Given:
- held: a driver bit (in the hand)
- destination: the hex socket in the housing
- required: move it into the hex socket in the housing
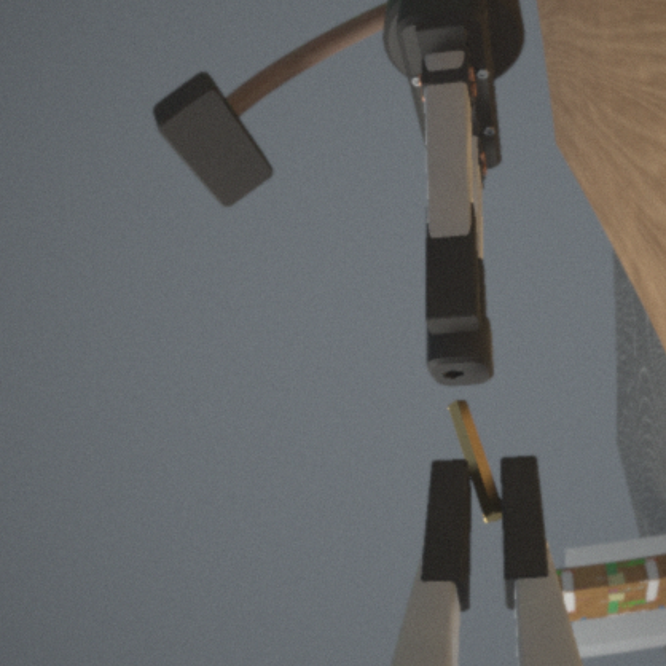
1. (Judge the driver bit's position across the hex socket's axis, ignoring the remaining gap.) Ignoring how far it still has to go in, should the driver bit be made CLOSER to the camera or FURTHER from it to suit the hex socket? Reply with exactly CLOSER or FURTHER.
CLOSER
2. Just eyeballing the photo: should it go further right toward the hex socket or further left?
It should go further left.
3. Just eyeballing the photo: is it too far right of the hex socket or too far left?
It's too far right.
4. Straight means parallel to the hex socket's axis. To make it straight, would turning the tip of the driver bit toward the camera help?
Yes
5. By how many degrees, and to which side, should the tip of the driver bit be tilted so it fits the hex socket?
14° to the right
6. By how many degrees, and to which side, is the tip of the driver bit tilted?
14° to the left
